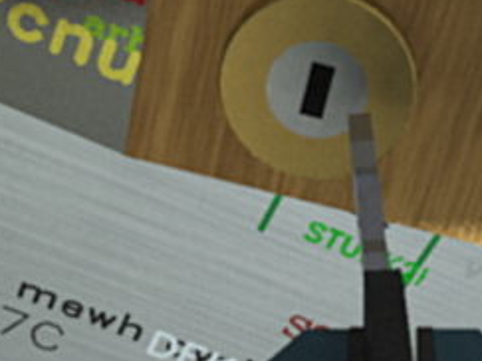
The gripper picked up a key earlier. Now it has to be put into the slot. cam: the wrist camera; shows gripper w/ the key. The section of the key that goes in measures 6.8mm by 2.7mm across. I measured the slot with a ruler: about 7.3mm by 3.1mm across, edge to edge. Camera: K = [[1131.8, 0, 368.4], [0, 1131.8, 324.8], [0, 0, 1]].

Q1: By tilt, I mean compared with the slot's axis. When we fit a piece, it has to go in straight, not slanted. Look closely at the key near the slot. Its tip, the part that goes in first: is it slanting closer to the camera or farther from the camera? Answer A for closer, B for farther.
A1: A
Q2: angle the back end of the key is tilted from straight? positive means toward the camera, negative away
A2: -20°
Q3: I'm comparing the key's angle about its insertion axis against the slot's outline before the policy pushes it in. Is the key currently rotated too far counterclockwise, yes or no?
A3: Yes.
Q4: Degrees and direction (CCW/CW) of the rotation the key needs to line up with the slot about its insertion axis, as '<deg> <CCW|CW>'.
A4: 16 CW
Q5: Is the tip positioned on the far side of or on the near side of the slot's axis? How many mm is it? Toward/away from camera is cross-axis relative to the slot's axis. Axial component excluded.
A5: 0.1 mm to the far side
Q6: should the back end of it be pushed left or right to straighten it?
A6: left
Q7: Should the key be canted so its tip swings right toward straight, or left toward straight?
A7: Right
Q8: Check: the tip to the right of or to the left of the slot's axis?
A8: right
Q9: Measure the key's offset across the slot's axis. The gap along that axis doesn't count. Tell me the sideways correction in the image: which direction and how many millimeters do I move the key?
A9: Left, 5.5 mm
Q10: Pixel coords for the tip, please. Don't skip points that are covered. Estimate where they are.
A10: (359, 119)
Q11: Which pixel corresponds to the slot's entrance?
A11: (317, 90)
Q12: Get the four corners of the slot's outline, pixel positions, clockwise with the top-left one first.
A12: (312, 60), (336, 67), (322, 119), (298, 113)
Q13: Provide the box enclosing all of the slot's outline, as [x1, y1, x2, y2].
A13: [298, 60, 336, 119]
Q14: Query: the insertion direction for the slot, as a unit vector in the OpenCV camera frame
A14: [0.02, -0.56, 0.83]
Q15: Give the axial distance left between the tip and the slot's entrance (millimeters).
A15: 7.2
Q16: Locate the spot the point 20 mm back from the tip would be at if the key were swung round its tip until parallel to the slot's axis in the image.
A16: (355, 196)
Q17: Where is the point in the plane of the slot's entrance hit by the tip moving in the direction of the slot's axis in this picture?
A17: (360, 96)
